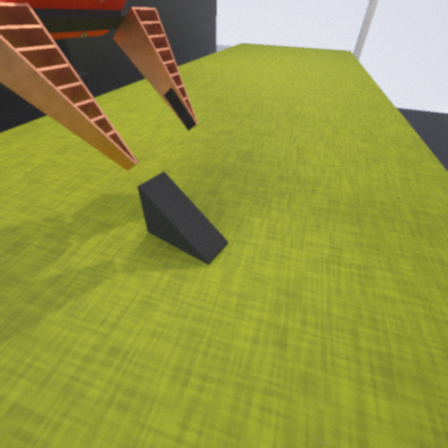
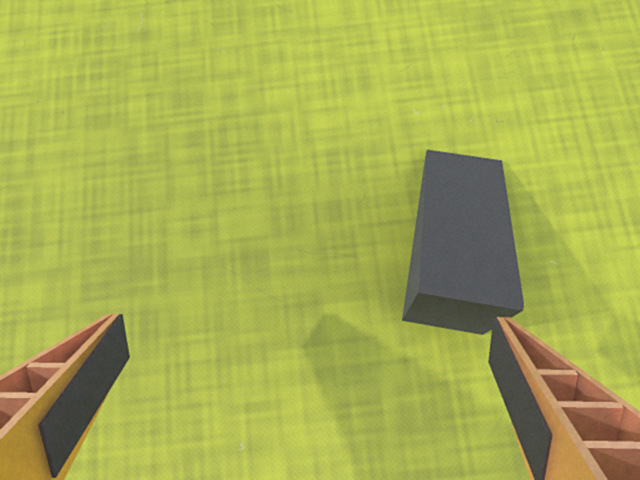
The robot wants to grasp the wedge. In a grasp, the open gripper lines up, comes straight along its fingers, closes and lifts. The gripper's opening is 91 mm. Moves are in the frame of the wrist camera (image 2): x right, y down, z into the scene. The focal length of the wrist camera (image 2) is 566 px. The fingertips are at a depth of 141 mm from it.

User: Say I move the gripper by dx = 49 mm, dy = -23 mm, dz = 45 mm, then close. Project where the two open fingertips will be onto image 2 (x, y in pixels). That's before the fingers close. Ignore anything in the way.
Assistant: [318, 245] and [597, 246]

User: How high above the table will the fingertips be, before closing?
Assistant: 18 mm

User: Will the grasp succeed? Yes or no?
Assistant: Yes
